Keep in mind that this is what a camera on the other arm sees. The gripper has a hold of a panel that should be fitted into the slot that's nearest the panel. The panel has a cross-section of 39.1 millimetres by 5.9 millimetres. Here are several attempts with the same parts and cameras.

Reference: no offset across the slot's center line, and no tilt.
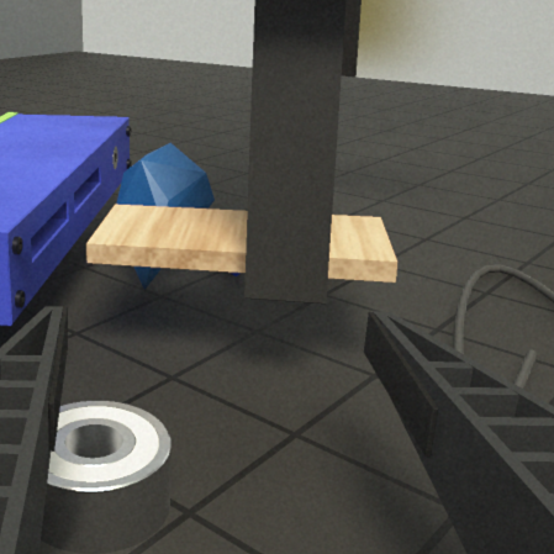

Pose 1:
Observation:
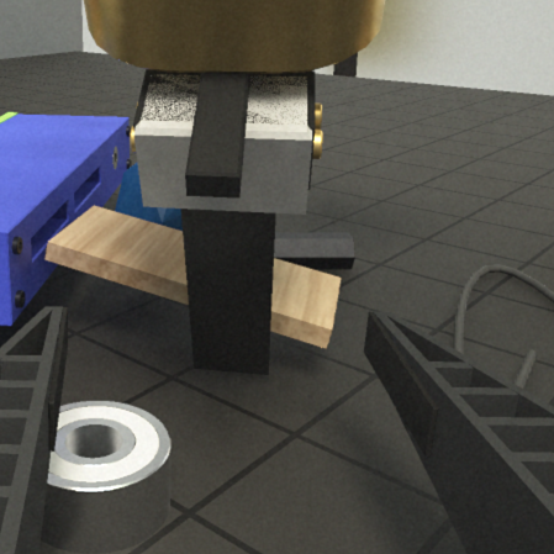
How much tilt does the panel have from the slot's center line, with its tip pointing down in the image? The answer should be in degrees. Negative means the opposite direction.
-13

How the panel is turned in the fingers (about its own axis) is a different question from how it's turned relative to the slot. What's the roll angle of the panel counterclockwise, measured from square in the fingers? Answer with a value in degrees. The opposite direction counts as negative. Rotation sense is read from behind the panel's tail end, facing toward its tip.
-29

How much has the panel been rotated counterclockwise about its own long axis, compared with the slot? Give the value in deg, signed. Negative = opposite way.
1

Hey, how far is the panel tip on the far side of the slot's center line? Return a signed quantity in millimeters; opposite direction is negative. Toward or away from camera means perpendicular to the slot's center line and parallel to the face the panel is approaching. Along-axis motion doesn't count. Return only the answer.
6.5

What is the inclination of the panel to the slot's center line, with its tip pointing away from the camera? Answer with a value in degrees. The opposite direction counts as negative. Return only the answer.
3
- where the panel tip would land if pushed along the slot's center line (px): [57, 229]

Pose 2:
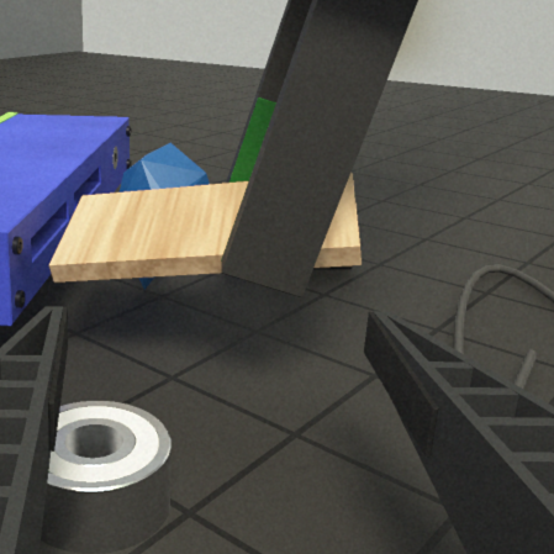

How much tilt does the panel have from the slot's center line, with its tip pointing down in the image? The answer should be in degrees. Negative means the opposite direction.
7

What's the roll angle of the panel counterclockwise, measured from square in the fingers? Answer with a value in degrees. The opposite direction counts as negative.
13

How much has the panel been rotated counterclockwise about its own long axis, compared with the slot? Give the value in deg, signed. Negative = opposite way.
14

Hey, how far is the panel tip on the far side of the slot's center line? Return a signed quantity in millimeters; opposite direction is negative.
-4.7

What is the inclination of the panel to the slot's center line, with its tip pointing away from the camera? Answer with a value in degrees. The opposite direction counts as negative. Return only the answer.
5
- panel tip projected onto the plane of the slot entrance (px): [46, 235]

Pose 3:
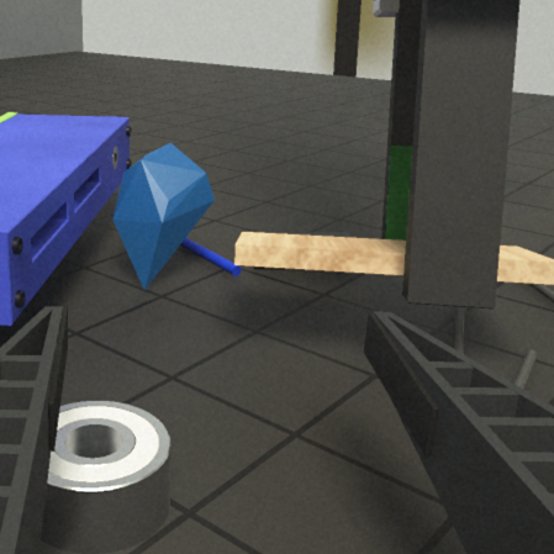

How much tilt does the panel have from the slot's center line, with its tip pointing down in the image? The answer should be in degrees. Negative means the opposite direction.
0

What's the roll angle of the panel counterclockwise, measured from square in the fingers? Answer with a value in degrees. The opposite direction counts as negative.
-5

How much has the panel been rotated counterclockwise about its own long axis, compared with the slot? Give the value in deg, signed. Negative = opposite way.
-13

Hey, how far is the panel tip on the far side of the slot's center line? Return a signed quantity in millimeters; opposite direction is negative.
5.3

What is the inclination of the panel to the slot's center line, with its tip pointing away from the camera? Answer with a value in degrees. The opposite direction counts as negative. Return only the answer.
0
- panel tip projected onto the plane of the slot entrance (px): [55, 236]

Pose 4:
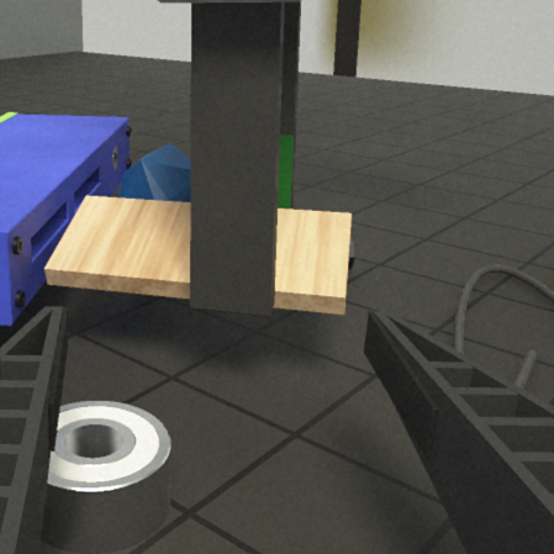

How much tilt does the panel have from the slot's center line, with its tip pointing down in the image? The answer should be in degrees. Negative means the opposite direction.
-1

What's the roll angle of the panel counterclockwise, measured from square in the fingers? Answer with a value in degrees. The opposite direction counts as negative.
17

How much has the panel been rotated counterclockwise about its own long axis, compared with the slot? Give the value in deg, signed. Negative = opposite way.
17

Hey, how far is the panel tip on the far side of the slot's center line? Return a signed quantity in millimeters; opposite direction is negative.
0.9

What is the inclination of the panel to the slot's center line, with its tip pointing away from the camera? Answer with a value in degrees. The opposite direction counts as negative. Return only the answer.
6
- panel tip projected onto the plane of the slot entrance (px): [51, 236]

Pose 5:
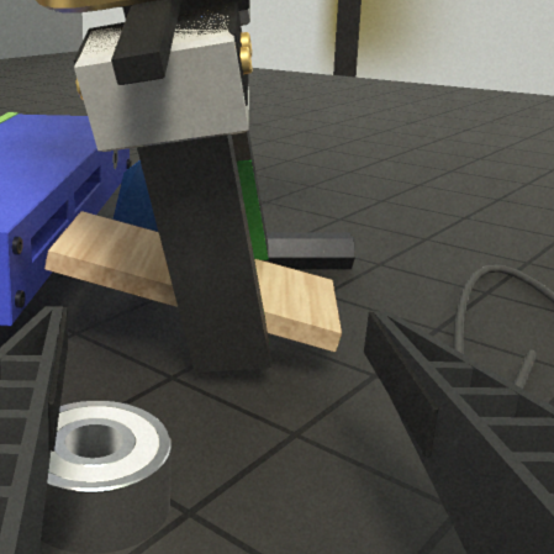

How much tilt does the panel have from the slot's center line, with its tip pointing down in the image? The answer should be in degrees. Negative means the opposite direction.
-12

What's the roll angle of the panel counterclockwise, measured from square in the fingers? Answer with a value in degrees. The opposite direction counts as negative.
-17

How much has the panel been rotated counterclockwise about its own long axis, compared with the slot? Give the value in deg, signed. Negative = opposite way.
0

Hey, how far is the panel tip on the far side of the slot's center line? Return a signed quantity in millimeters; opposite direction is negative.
-1.2

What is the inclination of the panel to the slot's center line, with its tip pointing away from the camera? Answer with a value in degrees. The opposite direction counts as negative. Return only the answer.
-5
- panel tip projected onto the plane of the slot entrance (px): [49, 237]

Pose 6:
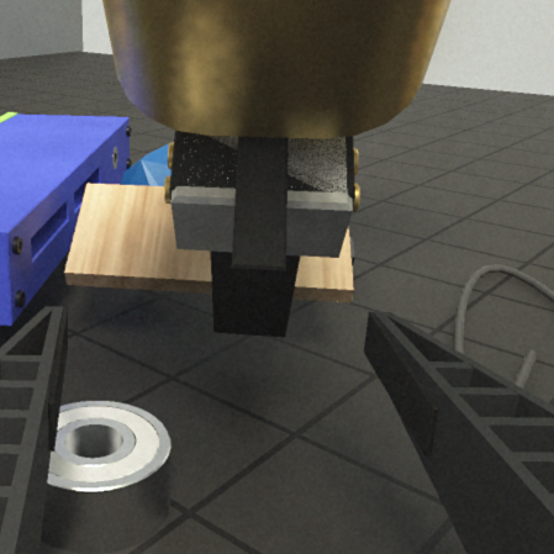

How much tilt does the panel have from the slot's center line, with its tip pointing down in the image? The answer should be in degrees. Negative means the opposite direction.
0

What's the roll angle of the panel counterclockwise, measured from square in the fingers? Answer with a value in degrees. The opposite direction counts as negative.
-16

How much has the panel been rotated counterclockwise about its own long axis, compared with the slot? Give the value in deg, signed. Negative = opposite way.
28

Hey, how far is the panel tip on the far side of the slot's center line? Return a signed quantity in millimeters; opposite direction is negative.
8.0

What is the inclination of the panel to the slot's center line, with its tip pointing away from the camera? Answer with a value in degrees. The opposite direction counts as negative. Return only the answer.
-2
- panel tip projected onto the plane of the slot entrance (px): [58, 230]
